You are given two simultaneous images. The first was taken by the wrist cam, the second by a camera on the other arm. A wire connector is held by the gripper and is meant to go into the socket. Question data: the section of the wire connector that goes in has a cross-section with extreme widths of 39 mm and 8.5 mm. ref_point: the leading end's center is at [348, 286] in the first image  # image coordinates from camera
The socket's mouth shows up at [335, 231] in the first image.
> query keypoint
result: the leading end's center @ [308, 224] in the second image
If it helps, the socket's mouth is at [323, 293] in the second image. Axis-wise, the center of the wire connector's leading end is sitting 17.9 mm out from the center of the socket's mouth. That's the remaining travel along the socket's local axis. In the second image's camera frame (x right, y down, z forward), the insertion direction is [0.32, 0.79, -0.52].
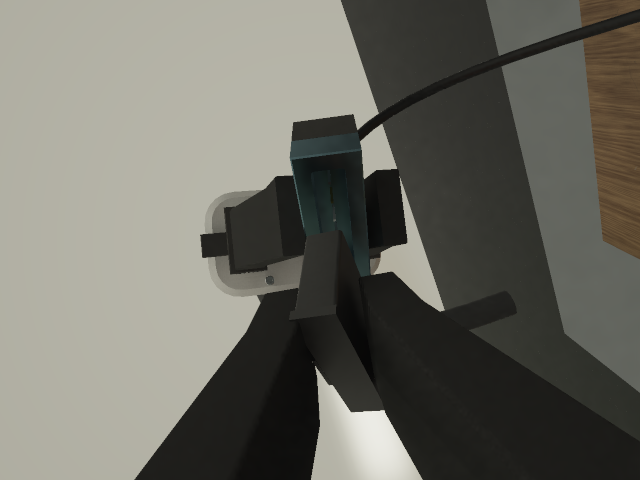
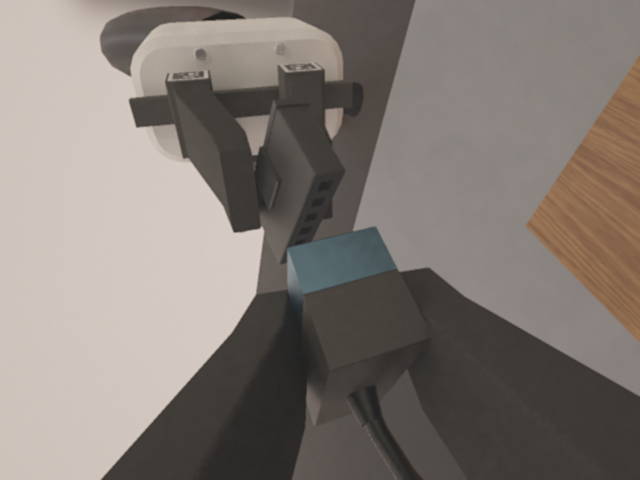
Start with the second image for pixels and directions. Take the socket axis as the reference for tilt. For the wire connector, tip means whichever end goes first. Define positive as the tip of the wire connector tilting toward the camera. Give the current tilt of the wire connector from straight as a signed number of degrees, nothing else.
-7.0
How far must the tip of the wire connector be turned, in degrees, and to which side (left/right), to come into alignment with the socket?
5.0 degrees, left
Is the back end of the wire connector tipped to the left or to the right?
left
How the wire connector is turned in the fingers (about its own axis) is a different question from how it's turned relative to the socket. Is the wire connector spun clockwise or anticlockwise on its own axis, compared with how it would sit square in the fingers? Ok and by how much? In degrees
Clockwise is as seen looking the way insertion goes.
anticlockwise, 12.0 degrees
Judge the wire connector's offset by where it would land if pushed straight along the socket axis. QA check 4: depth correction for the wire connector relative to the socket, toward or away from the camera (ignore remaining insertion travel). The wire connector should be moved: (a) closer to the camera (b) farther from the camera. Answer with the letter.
b
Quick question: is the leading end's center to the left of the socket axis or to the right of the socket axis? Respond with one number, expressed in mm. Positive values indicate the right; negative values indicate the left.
3
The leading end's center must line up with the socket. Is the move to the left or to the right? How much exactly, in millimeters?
left, 3 mm
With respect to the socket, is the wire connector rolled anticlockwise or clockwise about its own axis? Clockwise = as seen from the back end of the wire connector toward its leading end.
anticlockwise
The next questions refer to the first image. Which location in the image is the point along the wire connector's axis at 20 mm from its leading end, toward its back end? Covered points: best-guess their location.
[345, 357]
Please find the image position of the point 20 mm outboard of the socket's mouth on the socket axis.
[340, 280]
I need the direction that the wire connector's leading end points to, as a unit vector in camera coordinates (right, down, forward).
[0.08, -0.69, 0.71]
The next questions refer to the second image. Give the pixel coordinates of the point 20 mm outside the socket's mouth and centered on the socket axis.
[298, 229]
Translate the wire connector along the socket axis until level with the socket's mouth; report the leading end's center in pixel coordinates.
[331, 283]
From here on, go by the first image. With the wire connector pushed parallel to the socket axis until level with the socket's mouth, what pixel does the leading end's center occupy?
[343, 242]
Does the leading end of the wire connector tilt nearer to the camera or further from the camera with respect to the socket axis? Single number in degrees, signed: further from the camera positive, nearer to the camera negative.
-5.8
